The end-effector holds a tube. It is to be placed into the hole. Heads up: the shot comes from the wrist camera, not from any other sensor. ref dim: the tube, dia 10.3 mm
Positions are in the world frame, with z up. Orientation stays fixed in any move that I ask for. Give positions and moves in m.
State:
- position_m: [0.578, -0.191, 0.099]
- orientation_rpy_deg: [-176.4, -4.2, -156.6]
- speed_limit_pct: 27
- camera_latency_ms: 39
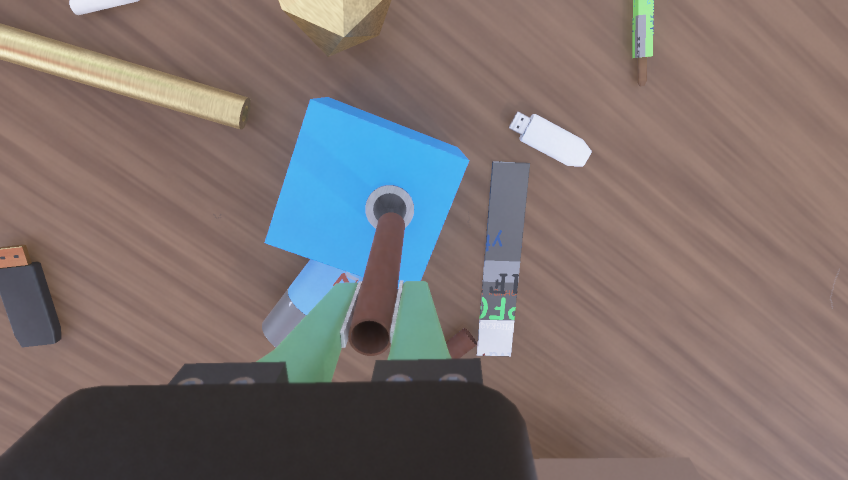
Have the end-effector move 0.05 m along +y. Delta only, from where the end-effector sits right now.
[0.000, 0.050, 0.000]
